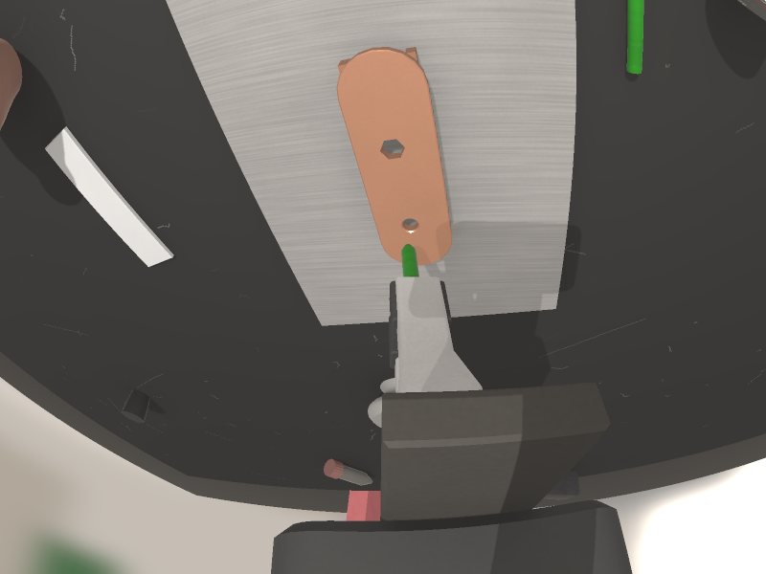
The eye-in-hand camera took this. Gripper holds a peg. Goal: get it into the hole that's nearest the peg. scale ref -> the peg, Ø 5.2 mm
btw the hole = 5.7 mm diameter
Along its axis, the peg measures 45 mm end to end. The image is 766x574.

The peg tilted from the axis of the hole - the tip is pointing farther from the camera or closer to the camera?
farther
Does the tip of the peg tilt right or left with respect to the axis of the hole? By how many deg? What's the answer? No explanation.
left, 6 degrees
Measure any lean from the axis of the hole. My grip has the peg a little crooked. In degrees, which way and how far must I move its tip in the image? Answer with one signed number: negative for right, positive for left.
-6°
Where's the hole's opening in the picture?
(410, 225)
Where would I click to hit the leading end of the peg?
(408, 246)
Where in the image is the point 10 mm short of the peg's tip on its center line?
(409, 264)
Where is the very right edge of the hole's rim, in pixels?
(417, 226)
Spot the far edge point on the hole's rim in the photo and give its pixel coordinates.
(409, 231)
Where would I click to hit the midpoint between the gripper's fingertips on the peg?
(415, 307)
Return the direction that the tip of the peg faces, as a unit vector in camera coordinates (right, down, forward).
[-0.02, -0.68, 0.74]
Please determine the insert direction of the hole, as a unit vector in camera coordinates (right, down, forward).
[0.08, -0.75, 0.66]
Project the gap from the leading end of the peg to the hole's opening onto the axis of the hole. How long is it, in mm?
10.8 mm
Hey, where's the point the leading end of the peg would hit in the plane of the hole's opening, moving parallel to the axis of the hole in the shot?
(409, 227)
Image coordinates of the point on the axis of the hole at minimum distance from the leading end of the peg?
(409, 245)
